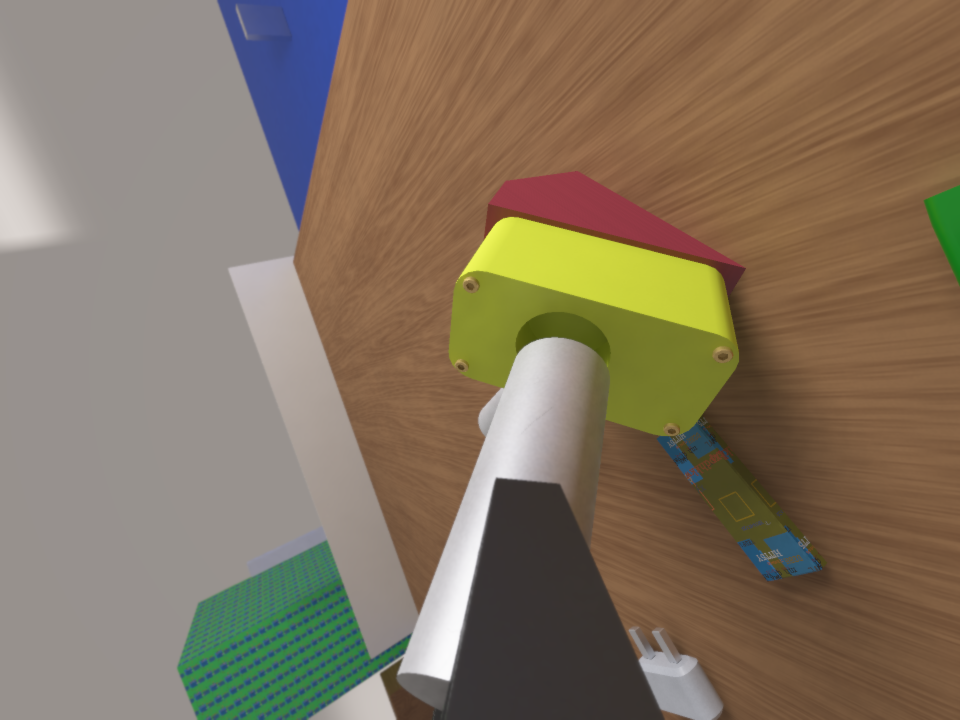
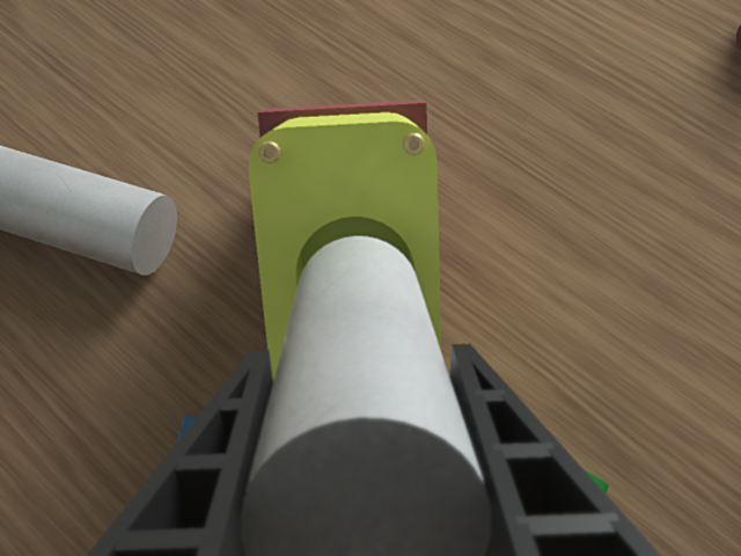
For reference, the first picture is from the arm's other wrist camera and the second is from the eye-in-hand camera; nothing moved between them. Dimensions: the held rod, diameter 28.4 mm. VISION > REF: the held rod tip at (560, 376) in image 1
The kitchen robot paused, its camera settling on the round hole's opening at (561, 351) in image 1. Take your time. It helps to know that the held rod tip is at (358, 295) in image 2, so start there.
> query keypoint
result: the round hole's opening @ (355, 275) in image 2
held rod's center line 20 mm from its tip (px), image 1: (547, 426)
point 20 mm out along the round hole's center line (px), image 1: (549, 395)
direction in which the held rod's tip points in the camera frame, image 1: [0.28, -0.64, 0.71]
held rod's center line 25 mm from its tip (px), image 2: (359, 336)
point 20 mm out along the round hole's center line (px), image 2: (355, 301)
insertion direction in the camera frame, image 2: [-0.03, -0.29, 0.96]
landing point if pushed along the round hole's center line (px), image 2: (358, 280)
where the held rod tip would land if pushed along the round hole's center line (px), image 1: (566, 351)

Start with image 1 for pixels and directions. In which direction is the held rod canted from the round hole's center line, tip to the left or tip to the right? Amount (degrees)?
0 degrees

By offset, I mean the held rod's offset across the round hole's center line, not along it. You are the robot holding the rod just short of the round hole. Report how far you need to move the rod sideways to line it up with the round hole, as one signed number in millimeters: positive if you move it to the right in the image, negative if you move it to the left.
-1.4 mm
